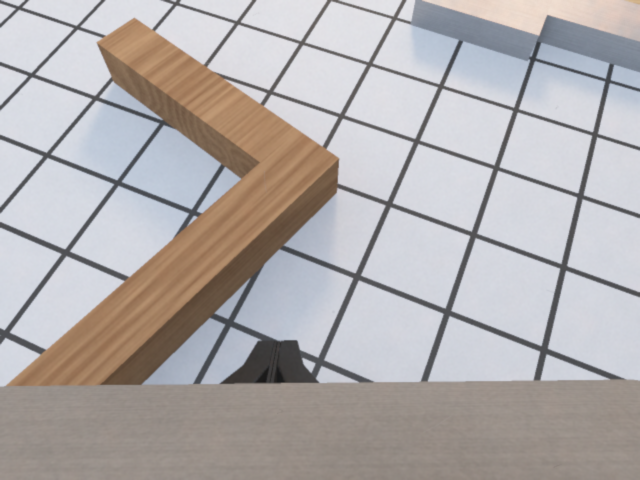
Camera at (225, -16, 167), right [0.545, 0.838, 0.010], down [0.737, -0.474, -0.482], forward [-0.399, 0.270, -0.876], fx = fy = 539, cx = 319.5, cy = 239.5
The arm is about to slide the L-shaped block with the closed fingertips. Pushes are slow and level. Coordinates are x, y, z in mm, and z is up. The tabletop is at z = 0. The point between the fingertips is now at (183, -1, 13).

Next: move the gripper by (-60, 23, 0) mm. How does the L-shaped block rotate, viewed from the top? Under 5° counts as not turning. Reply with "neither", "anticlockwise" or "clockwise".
anticlockwise

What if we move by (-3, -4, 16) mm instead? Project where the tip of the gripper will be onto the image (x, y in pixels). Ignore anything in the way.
(256, 347)

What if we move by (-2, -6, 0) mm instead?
(254, 371)

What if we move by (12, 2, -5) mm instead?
(306, 399)
